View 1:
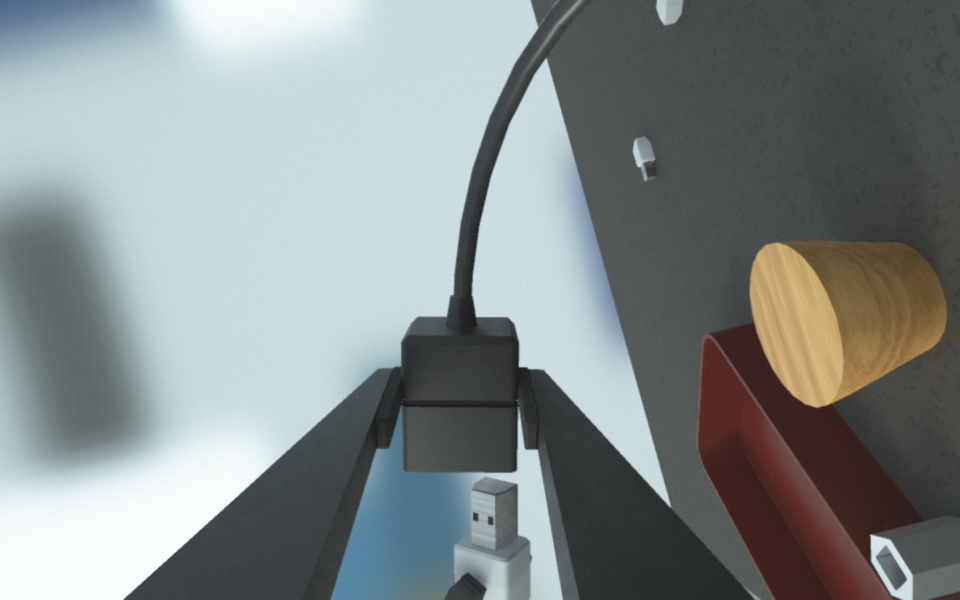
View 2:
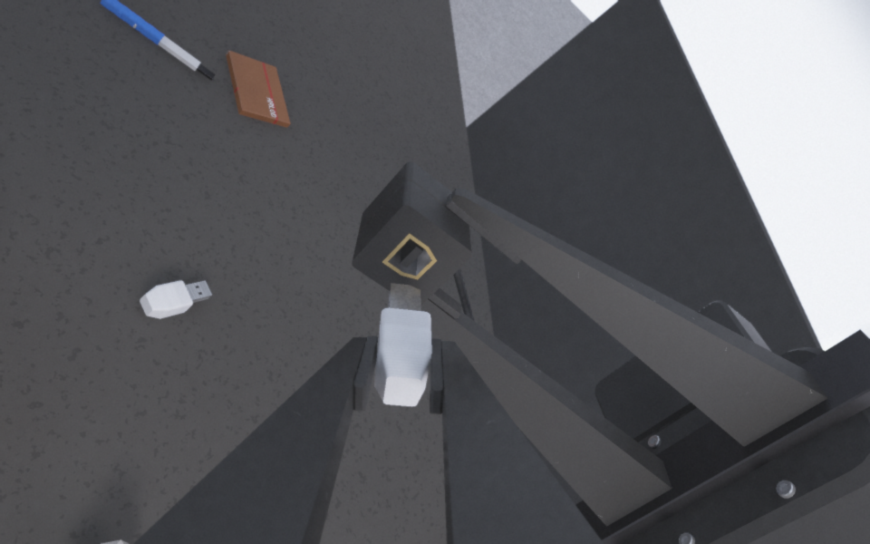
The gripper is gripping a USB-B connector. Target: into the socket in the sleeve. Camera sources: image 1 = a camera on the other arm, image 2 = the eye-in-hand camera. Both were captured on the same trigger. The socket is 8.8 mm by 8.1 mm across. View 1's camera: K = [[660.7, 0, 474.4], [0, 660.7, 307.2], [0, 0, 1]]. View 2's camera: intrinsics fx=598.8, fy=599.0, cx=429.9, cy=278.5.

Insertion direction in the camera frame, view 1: [0.00, -0.98, -0.17]
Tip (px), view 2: (404,296)
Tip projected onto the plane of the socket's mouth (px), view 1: (492,457)
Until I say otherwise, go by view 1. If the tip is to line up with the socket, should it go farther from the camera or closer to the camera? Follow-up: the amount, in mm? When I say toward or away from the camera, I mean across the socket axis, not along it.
Farther, 3.2 mm
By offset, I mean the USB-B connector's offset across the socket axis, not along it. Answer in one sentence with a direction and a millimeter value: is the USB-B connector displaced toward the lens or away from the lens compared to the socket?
It is displaced 3.2 mm toward the lens.
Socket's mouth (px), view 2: (411,259)
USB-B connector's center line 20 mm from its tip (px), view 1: (492,577)
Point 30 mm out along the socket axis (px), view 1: (461,582)
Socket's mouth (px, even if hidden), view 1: (461,450)
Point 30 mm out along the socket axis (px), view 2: (406,338)
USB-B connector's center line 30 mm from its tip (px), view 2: (402,389)
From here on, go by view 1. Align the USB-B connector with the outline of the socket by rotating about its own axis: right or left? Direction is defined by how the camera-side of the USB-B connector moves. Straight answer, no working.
Right
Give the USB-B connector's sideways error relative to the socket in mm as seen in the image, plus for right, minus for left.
+6.4 mm
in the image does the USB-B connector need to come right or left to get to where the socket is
left
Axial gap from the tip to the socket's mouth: 6.2 mm
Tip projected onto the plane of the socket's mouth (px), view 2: (405,282)
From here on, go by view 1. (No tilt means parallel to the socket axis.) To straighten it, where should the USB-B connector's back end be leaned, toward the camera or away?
It should be leaned away from the camera.
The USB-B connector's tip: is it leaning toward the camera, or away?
away
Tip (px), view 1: (492,485)
